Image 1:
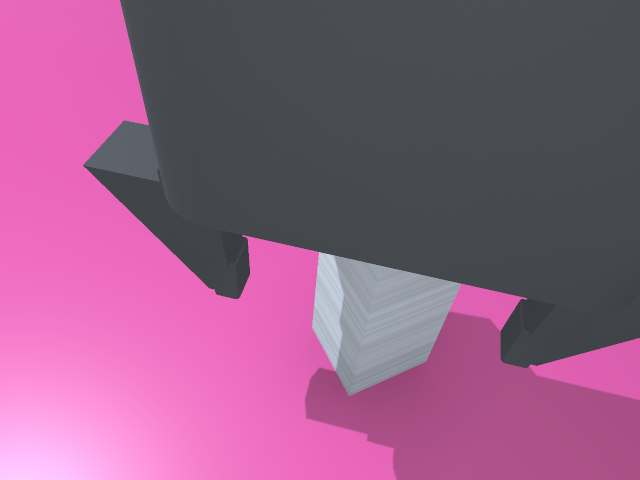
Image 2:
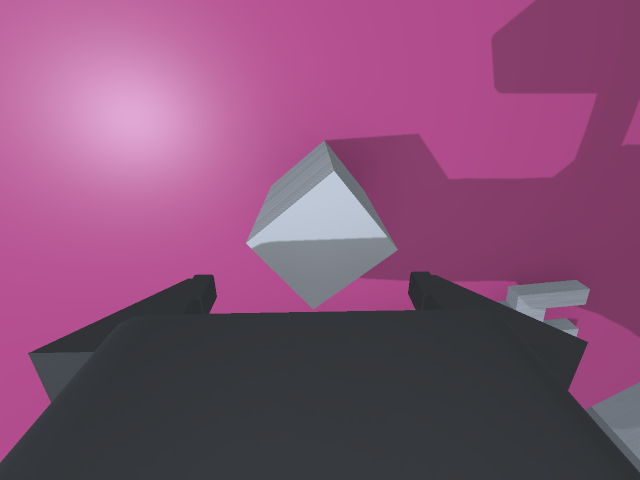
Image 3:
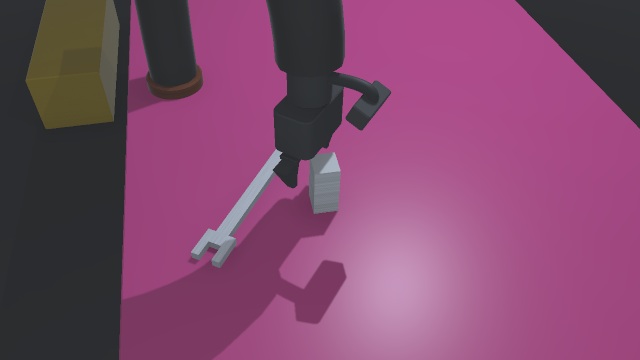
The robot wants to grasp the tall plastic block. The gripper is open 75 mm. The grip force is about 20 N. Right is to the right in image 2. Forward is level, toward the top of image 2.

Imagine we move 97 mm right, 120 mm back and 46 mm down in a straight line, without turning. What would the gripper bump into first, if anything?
Nothing
